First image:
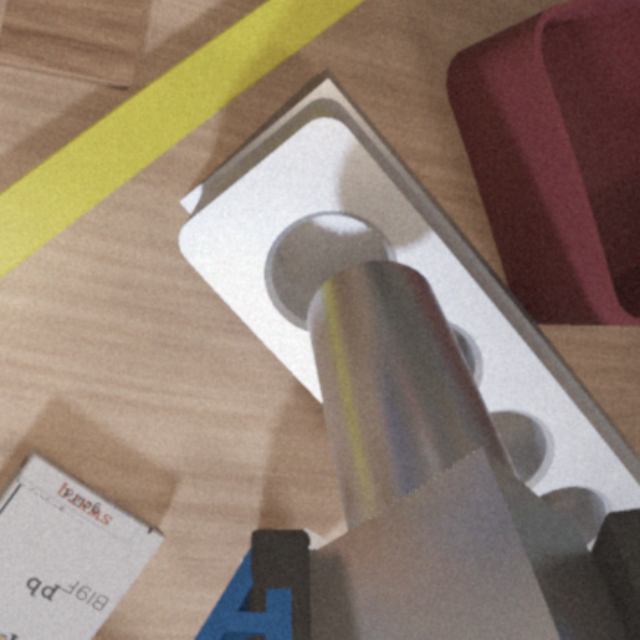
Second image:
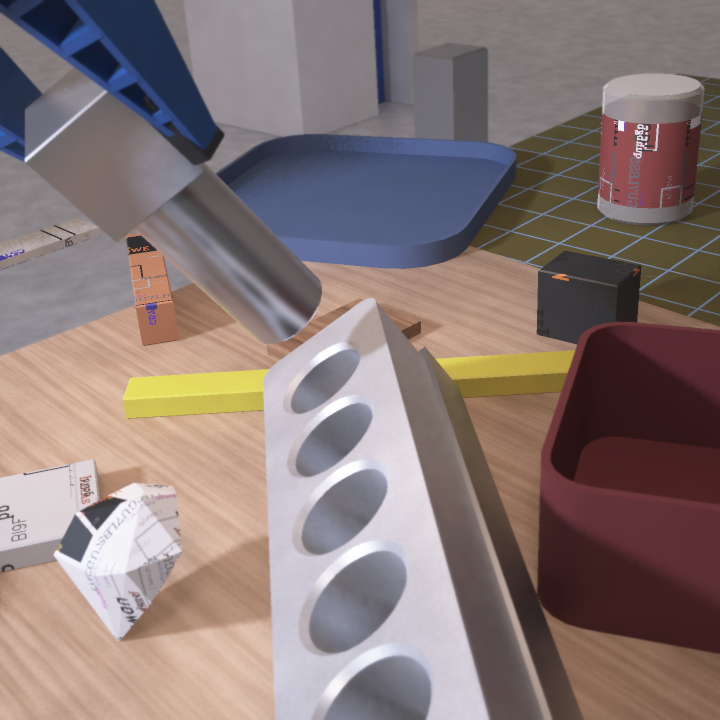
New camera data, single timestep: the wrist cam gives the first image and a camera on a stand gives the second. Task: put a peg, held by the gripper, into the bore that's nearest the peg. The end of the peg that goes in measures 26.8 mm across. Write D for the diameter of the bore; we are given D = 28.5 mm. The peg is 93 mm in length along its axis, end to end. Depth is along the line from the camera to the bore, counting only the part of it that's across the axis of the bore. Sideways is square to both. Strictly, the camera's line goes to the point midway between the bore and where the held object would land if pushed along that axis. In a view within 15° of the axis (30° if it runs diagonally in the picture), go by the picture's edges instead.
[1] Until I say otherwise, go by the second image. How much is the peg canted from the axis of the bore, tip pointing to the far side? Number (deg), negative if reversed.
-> 12
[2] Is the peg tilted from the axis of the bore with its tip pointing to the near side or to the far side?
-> far side
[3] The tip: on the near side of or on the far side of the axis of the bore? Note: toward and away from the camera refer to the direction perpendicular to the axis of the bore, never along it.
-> near side
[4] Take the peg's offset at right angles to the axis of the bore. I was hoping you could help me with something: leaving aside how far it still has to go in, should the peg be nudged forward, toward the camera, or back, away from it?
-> back
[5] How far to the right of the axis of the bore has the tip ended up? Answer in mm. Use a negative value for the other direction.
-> 6
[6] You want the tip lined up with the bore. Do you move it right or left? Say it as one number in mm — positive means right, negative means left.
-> -6
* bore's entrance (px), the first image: [331, 275]
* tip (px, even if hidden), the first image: [371, 312]
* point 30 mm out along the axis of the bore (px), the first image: [332, 331]
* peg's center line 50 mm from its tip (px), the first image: [430, 495]
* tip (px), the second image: [289, 310]
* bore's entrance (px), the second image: [321, 377]
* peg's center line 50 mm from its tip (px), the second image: [181, 206]
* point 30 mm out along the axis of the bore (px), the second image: [263, 312]
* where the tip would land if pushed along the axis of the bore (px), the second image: [341, 368]
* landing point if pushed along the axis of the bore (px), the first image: [364, 265]
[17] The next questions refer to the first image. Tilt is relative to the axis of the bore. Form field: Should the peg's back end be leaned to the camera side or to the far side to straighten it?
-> The back end should be leaned 11° to the camera side.
